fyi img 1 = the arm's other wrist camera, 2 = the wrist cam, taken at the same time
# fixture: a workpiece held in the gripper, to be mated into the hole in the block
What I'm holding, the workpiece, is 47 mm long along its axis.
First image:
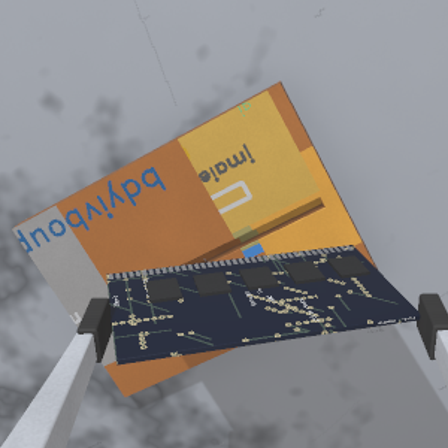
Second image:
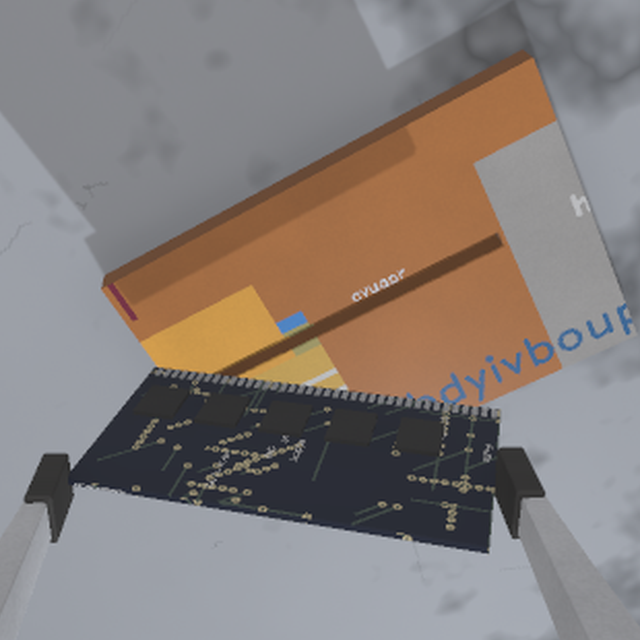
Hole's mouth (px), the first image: (217, 253)
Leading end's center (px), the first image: (234, 261)
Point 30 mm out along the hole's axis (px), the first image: (206, 289)
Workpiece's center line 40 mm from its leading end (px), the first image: (269, 325)
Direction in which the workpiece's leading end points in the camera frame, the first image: [-0.23, -0.37, 0.90]
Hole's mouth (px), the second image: (343, 316)
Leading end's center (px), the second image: (319, 389)
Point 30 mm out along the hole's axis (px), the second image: (361, 383)
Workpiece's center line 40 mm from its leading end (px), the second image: (273, 492)
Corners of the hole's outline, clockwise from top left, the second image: (195, 382), (497, 232), (503, 245), (203, 393)
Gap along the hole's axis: 2.22 cm
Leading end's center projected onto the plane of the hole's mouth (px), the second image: (309, 340)
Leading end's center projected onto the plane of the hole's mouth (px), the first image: (240, 237)
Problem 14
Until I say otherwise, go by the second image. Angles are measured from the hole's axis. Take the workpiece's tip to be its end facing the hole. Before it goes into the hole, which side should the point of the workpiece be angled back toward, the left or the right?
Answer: It should be angled back toward the left.
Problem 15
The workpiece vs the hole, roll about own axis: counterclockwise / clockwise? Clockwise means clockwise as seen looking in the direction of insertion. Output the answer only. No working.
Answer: Clockwise
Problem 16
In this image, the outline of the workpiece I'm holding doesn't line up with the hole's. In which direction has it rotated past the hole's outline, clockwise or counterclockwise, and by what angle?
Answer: Clockwise, 27°.
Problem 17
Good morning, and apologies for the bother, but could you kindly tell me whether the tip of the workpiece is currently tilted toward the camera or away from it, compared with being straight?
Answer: Away
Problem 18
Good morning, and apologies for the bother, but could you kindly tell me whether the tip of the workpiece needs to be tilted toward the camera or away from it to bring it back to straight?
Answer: Toward
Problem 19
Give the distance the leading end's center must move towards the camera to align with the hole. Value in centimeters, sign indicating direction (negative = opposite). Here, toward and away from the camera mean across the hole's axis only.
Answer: +0.45
